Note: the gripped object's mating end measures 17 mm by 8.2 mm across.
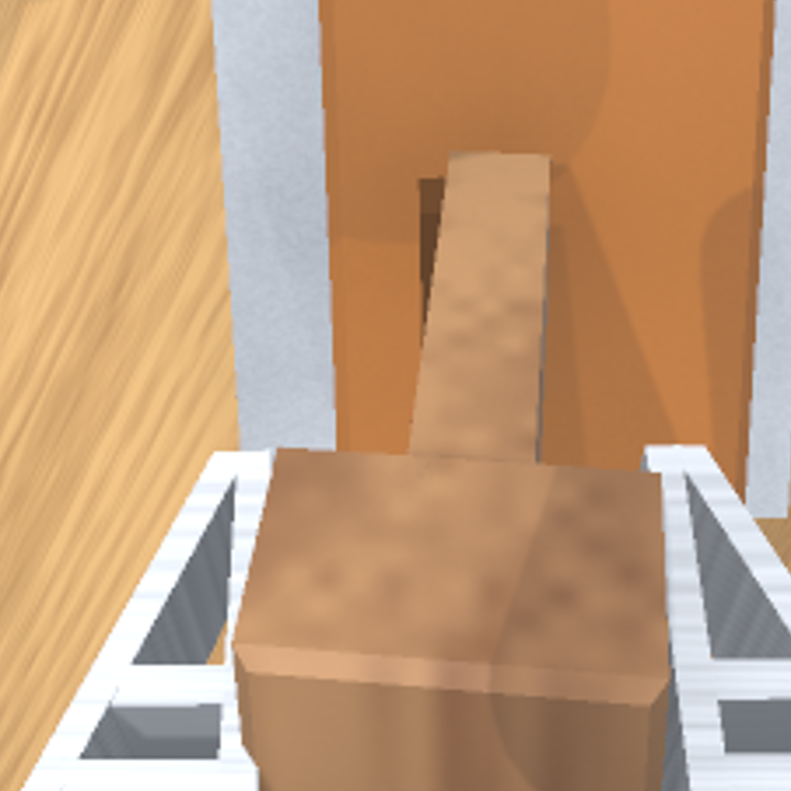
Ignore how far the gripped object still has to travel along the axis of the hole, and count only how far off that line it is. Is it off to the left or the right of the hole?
right
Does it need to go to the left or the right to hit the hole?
left
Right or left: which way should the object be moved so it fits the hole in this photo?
left
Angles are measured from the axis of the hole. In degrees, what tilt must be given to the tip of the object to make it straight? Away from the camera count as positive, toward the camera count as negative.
+7°
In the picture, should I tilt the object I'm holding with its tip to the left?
Yes
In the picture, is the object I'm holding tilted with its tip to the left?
No
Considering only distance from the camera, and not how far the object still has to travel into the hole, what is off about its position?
It is too close to the camera
